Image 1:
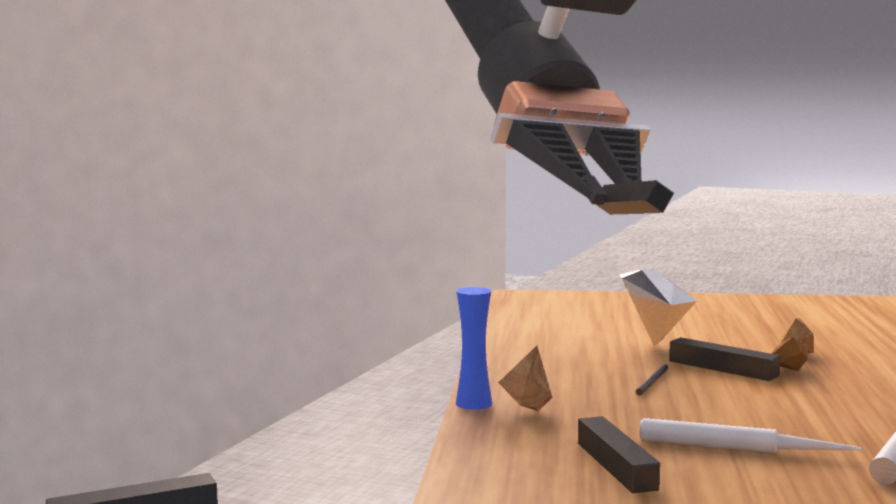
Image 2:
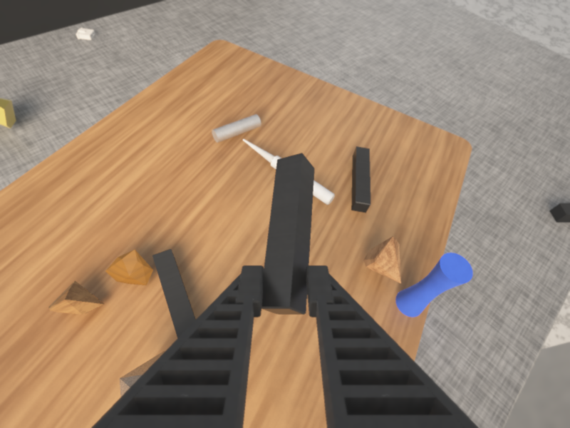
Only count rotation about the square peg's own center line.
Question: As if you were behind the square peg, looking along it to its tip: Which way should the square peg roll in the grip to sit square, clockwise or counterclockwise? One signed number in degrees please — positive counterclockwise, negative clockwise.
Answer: -30

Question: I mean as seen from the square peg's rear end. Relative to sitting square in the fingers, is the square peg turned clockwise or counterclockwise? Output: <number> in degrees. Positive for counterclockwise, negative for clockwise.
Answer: +30
